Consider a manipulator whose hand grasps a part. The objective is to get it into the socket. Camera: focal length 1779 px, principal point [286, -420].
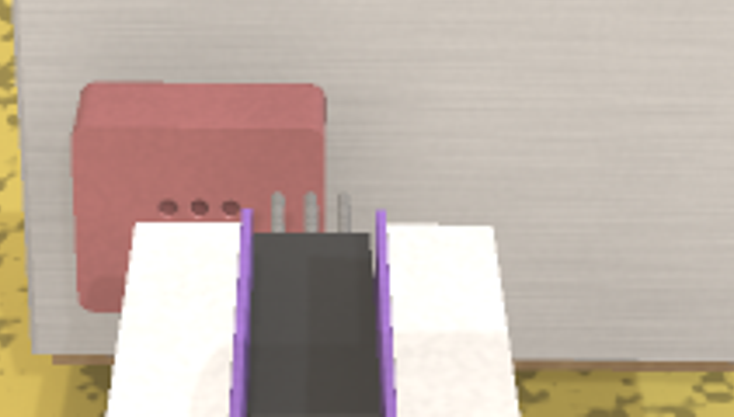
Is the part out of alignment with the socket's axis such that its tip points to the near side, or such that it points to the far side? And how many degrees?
0 degrees
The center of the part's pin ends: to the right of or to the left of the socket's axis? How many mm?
8.8 mm right
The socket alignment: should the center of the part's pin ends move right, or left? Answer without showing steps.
left
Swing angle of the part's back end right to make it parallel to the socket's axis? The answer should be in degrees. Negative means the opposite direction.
-1
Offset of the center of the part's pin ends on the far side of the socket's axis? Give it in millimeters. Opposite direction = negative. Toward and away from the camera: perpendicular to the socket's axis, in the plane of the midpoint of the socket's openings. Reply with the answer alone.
-6.0
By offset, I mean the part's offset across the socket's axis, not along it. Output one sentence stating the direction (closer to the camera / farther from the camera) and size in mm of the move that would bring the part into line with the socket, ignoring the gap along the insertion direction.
Move it 6.0 mm farther from the camera.
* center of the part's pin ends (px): [310, 211]
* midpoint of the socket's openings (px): [199, 222]
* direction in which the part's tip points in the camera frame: [0.00, -0.31, 0.95]
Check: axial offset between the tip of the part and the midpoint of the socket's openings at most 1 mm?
no
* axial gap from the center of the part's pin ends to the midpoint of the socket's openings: 5.7 mm
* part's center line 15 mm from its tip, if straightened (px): [309, 349]
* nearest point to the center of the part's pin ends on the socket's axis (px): [195, 269]
